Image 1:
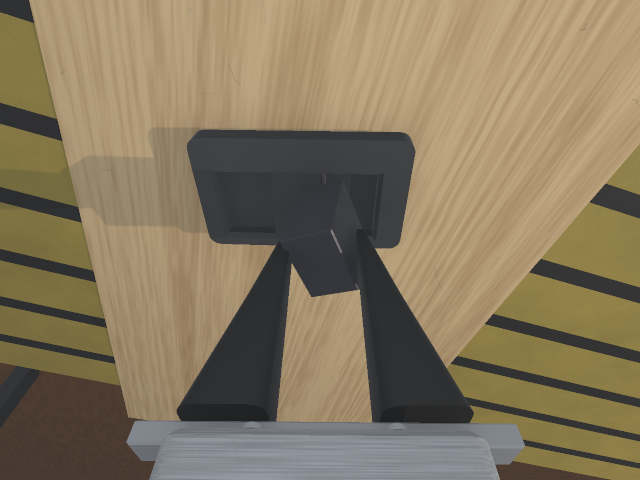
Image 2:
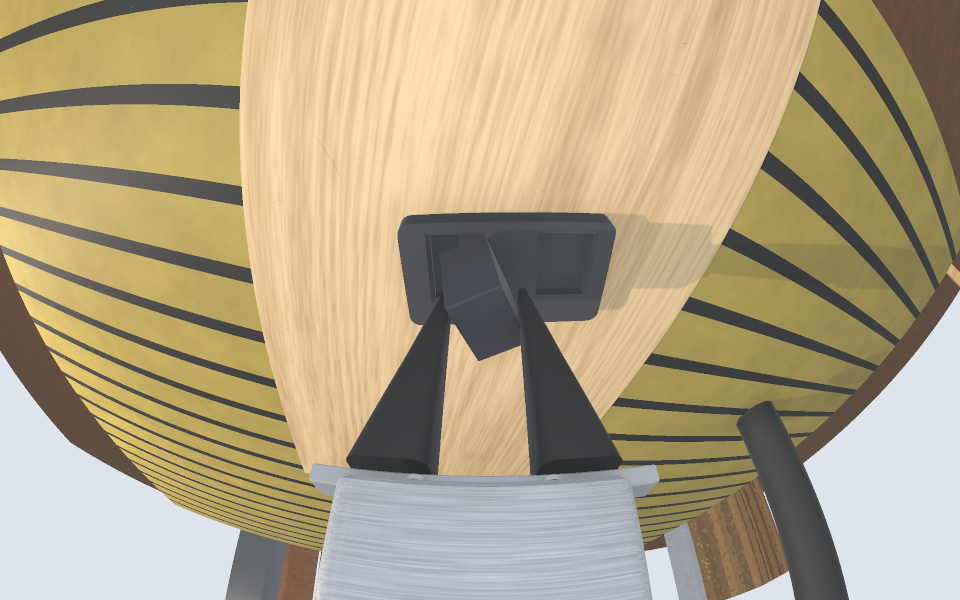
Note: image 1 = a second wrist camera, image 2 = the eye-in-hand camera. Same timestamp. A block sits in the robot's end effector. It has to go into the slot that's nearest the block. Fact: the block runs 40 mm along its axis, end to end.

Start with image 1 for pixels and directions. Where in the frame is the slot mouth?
(350, 208)
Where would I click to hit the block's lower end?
(332, 213)
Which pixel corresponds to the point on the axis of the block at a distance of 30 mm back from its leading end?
(324, 251)
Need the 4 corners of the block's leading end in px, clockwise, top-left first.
(300, 191), (342, 179), (363, 233), (324, 241)
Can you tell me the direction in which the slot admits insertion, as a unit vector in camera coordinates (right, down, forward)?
[0.05, -0.63, 0.78]
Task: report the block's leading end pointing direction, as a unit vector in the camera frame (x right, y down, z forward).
[0.16, -0.62, 0.77]
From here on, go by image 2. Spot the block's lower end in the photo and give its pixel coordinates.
(476, 271)
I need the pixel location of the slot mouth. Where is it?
(458, 269)
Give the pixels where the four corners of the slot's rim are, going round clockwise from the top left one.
(429, 237), (484, 235), (484, 298), (435, 299)
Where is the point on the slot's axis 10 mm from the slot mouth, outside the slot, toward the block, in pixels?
(458, 281)
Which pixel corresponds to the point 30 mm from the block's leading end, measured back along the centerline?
(485, 311)
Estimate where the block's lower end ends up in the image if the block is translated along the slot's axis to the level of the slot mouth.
(476, 267)
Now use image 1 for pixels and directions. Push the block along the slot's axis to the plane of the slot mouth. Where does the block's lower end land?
(333, 209)
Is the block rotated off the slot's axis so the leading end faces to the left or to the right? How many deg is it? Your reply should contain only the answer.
right, 6°
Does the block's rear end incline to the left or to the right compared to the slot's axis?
left
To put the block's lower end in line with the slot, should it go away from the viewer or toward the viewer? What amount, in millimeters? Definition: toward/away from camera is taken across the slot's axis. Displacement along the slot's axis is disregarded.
toward, 0.4 mm
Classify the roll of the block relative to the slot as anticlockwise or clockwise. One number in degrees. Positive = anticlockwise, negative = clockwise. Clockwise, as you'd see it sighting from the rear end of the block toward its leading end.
22
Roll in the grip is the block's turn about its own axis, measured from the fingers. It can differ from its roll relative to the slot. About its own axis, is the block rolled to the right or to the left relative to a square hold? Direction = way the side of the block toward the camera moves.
left
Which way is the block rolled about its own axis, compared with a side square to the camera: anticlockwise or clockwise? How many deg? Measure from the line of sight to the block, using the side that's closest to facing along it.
anticlockwise, 31°
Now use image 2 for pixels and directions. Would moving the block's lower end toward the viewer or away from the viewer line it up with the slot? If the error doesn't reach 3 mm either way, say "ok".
ok
